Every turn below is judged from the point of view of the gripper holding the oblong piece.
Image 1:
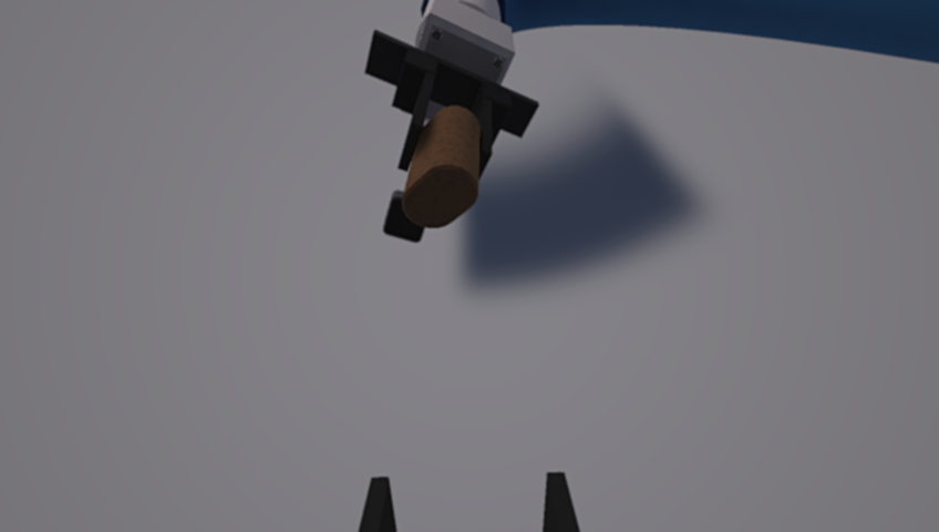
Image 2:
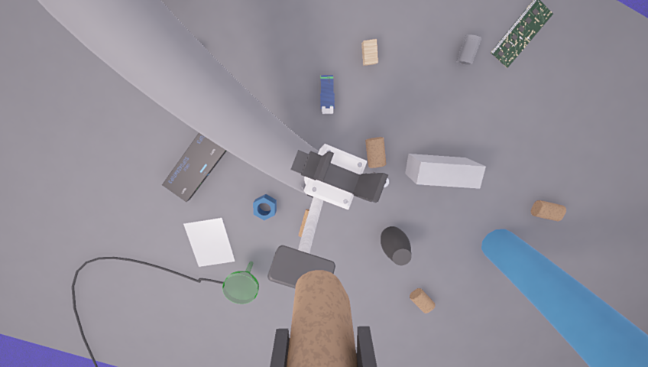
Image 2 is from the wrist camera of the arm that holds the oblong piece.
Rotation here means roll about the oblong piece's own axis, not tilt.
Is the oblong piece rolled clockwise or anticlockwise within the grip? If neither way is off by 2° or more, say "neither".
anticlockwise
